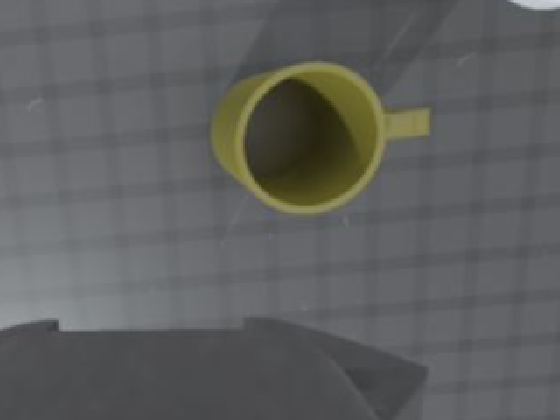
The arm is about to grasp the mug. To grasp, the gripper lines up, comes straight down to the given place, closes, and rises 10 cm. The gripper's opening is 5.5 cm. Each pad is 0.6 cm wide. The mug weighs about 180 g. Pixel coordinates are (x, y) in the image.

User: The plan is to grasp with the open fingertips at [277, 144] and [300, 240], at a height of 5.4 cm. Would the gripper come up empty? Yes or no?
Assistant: No
